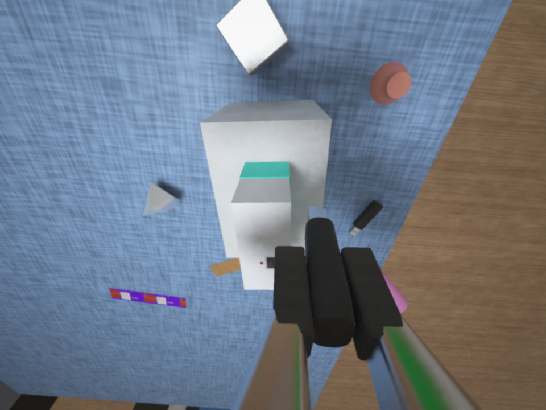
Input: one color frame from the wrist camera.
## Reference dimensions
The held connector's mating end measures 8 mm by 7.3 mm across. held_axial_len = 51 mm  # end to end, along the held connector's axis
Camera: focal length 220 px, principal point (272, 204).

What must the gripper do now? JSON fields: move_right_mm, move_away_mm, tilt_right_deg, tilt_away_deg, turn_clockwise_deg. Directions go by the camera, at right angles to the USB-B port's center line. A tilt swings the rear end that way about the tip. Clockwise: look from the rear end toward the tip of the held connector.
{"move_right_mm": -22.2, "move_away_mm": 35.2, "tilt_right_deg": 3, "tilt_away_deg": 0, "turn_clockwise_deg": -2}
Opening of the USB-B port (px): (273, 262)
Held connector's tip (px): (316, 214)
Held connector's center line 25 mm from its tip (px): (321, 255)
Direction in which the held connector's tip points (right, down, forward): [0.09, -0.53, 0.84]
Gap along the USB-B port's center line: 6 mm
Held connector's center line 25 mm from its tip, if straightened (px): (326, 255)
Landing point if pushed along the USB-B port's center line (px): (314, 206)
